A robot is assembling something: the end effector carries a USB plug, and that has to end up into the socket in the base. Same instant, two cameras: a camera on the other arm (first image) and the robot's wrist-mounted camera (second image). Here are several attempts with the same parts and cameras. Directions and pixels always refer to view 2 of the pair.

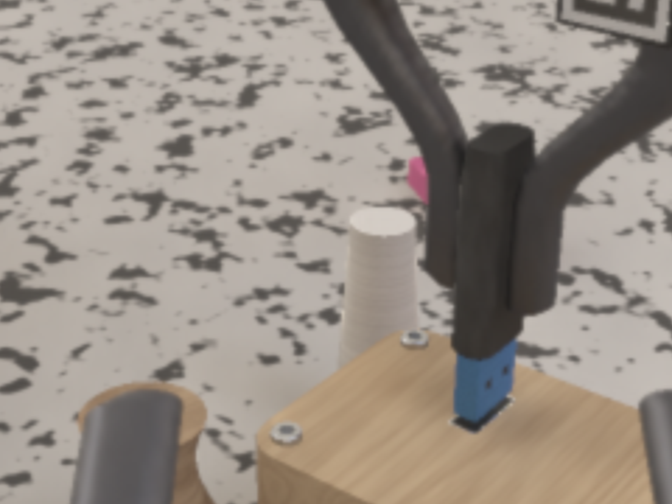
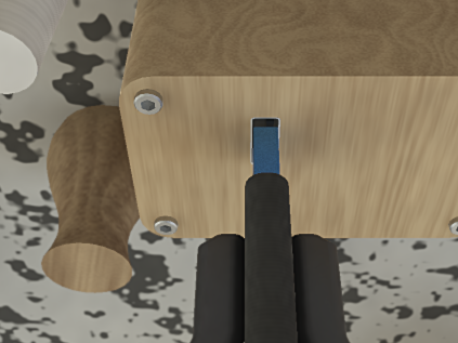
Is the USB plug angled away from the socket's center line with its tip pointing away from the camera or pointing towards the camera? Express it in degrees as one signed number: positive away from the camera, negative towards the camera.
0

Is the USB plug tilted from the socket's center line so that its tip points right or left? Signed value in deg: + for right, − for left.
0

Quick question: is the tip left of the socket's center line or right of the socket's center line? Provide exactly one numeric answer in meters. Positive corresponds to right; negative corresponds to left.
0.0000

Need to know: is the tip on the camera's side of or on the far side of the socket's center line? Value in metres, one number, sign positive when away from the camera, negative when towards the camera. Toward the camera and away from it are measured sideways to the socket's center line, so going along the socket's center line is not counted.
0.0000

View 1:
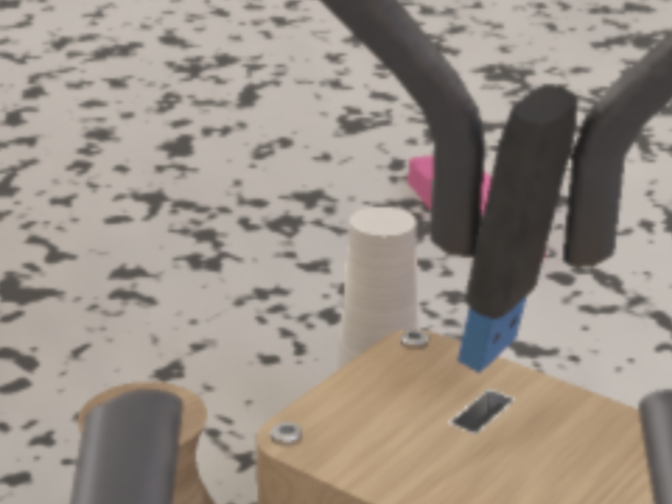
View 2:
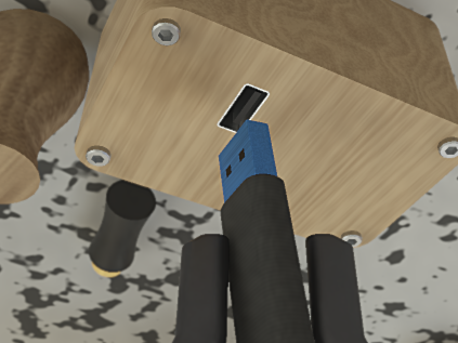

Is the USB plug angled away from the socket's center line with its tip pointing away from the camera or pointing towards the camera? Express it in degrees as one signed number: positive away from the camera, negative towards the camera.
-8

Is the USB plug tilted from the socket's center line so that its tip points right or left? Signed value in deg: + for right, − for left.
-8

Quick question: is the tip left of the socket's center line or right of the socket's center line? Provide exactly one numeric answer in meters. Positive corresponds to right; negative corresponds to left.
0.0000

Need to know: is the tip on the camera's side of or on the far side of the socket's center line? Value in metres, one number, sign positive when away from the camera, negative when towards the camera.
-0.0022

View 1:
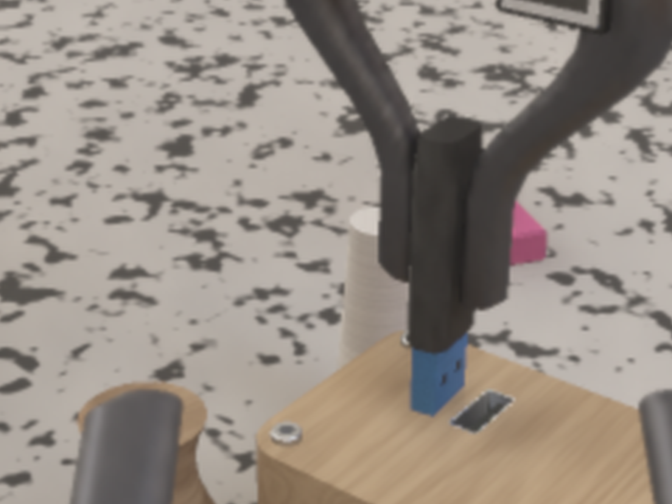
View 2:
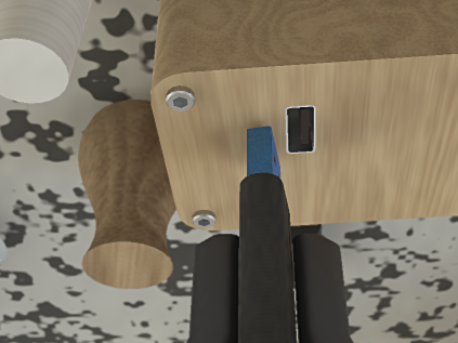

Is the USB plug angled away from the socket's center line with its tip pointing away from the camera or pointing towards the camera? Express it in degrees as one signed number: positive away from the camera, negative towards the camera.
2

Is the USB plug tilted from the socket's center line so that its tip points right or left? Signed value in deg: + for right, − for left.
1

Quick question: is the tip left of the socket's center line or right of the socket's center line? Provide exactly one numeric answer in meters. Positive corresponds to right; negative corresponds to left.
-0.0071

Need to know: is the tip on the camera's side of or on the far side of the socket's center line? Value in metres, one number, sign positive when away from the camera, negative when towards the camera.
0.0028

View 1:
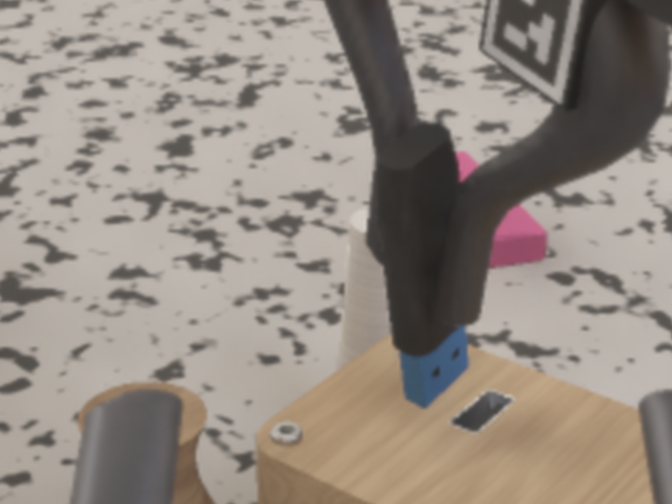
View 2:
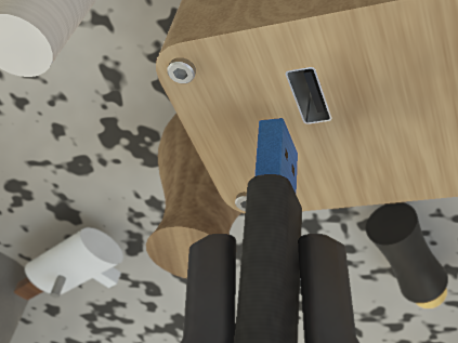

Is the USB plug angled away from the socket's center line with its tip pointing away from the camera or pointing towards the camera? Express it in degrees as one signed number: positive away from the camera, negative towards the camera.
-12

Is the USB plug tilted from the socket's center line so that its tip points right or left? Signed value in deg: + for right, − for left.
-6

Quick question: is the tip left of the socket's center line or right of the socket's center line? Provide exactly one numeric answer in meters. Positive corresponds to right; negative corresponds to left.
-0.0042

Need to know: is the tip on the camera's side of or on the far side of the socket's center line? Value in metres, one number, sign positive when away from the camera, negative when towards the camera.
0.0065

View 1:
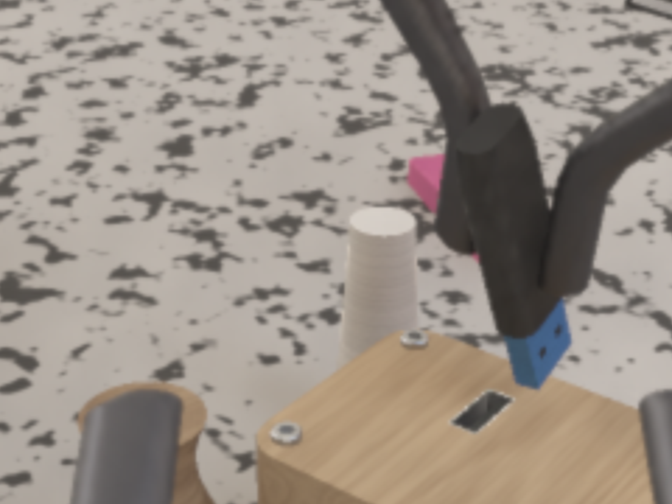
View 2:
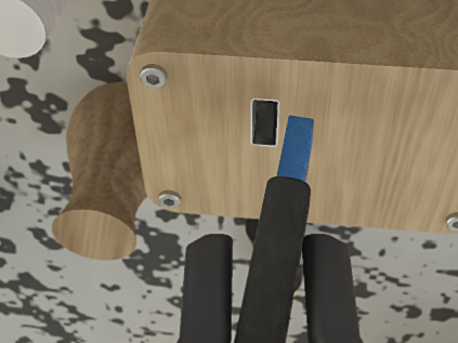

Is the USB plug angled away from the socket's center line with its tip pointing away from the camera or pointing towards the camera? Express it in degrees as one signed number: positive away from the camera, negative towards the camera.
-18

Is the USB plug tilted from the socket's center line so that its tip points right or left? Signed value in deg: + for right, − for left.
6

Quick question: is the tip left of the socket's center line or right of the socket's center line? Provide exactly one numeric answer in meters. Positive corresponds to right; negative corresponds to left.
0.0069

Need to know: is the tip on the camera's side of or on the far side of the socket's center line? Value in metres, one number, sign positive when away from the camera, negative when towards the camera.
-0.0070
